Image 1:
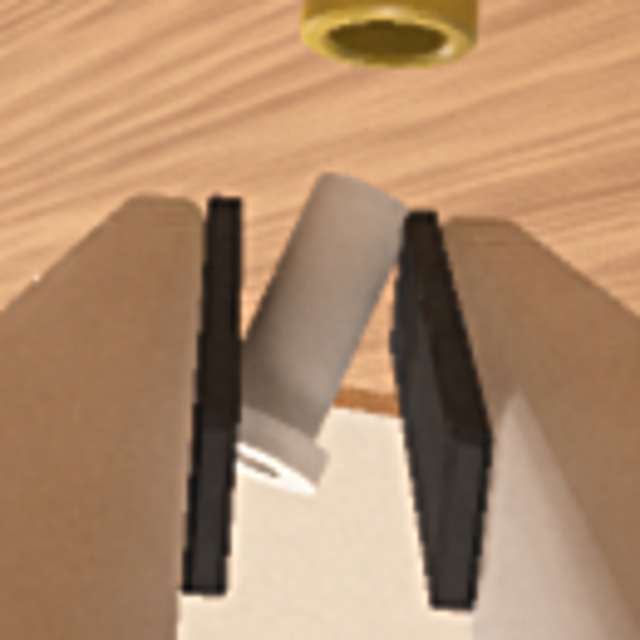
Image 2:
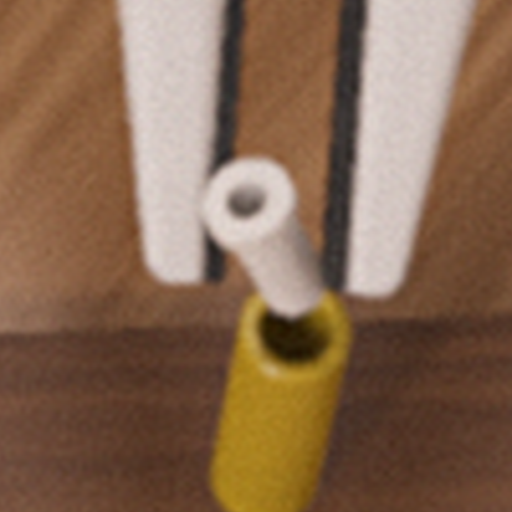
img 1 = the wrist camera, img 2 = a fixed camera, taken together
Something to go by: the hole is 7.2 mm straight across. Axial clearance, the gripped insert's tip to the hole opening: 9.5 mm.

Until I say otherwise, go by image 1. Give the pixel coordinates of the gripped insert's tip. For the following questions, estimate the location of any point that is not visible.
(365, 199)
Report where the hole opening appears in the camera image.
(388, 43)
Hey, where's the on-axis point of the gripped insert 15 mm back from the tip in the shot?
(259, 434)
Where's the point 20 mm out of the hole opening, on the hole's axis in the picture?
(373, 379)
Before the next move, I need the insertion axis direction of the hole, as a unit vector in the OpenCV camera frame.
[0.05, -0.96, 0.28]
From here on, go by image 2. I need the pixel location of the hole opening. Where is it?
(296, 327)
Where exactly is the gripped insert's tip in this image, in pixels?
(295, 284)
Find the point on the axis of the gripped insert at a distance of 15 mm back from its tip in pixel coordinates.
(251, 209)
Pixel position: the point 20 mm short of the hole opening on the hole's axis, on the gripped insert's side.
(316, 233)
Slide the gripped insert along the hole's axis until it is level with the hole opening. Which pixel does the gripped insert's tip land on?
(286, 328)
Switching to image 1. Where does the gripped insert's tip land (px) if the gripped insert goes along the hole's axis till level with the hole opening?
(372, 43)
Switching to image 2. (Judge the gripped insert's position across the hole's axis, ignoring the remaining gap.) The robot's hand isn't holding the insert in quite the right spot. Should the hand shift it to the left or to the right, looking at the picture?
It should shift it to the right.
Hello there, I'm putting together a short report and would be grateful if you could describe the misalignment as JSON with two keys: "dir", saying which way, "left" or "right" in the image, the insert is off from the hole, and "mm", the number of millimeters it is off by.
{"dir": "left", "mm": 1}
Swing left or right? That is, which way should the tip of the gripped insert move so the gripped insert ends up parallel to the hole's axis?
Left
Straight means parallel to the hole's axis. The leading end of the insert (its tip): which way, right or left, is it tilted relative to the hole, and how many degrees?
Right, 21°
